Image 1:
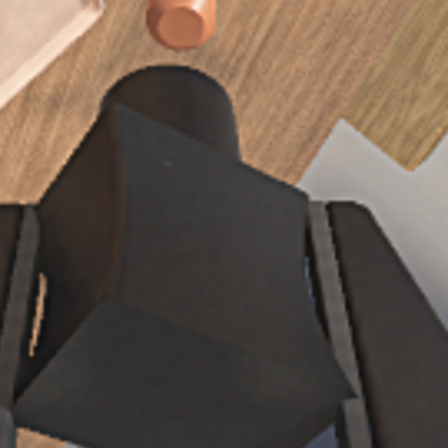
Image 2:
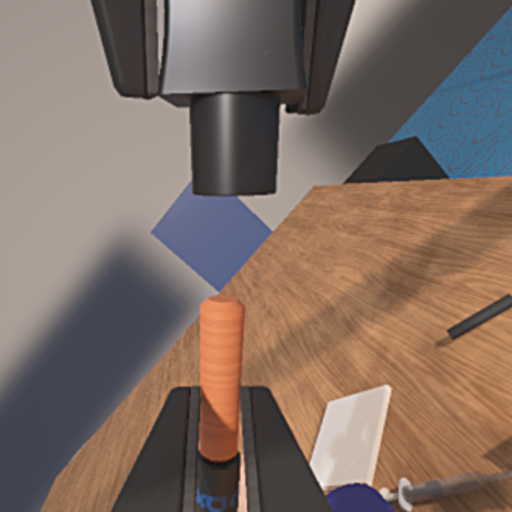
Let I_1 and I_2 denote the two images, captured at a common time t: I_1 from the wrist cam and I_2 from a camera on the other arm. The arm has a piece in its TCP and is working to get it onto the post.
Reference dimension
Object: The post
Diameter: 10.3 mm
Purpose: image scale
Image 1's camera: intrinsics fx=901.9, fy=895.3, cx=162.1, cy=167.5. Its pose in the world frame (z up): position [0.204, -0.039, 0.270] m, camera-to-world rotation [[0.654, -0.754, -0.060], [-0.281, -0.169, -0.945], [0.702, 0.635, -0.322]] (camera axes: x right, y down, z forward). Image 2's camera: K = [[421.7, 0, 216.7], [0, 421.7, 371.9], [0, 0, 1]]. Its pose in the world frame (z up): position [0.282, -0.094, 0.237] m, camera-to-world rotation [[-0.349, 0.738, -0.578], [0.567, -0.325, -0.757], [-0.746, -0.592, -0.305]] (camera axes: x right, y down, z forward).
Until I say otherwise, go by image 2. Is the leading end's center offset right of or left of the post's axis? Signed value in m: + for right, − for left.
+0.002

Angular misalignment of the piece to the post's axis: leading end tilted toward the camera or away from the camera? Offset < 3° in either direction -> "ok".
ok

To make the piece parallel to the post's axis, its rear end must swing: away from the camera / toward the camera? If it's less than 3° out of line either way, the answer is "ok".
ok

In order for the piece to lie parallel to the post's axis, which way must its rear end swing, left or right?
Right

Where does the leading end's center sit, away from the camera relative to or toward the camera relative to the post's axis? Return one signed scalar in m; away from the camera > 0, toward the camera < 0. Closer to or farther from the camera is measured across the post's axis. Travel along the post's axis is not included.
+0.002
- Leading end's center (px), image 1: [165, 120]
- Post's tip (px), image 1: [181, 27]
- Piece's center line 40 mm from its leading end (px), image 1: [180, 373]
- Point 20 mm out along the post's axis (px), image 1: [183, 106]
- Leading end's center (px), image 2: [234, 194]
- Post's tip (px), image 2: [223, 298]
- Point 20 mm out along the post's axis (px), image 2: [225, 204]
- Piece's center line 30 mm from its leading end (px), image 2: [235, 12]
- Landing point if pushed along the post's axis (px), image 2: [230, 296]
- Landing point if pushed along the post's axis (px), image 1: [166, 32]
